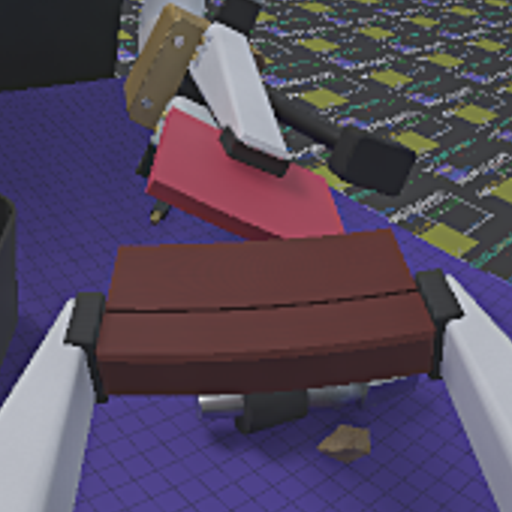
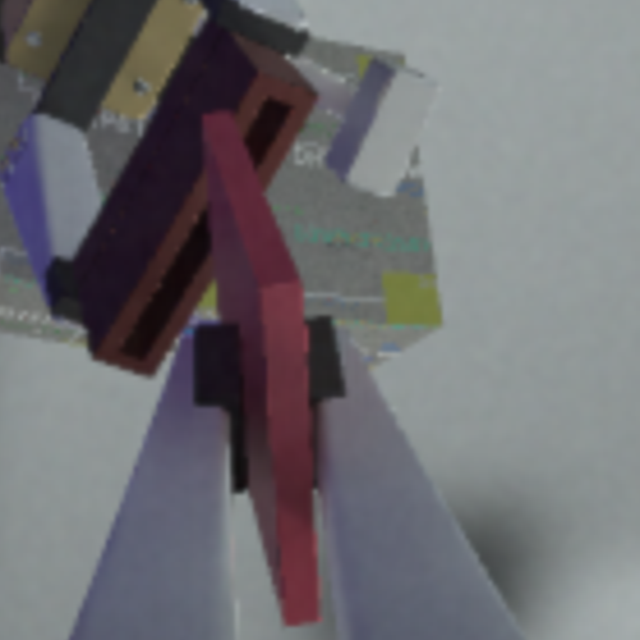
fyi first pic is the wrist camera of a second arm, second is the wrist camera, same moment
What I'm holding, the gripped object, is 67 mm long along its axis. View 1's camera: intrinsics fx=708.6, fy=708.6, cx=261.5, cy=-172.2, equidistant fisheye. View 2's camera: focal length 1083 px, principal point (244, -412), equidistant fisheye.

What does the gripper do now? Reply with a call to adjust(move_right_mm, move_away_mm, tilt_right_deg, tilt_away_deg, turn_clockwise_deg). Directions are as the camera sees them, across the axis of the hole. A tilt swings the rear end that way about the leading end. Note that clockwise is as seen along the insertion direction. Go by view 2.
adjust(-2.0, -2.6, 4, 4, 31)
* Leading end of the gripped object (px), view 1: (253, 233)
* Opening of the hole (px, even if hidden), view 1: (256, 260)
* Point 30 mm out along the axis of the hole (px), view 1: (251, 203)
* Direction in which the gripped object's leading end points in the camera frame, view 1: [0.05, -0.09, -0.99]
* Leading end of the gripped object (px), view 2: (227, 263)
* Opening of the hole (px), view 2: (203, 236)
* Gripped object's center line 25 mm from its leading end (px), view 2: (246, 328)
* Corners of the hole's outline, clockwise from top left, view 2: (267, 96), (293, 106), (143, 360), (117, 352)
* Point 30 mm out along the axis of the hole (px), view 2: (239, 316)
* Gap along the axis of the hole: 8.3 mm
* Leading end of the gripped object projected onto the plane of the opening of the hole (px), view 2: (218, 242)
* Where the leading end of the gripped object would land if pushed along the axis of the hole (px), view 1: (255, 250)
